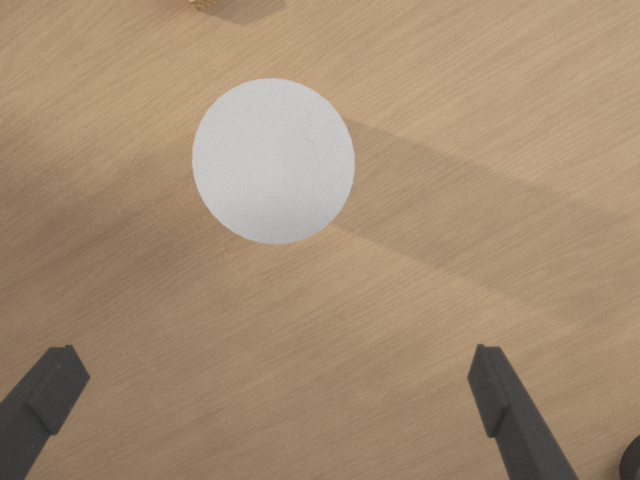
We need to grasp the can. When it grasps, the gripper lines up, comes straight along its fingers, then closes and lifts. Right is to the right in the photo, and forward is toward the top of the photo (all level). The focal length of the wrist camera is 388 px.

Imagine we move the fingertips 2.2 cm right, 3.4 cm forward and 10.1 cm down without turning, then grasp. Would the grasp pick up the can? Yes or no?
No

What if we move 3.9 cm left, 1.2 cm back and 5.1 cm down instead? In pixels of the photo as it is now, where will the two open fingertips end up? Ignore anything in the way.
(68, 319) and (328, 318)

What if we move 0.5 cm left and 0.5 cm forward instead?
(62, 345) and (454, 344)

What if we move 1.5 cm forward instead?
(74, 312) and (476, 311)

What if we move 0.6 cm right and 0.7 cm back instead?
(107, 383) and (491, 384)
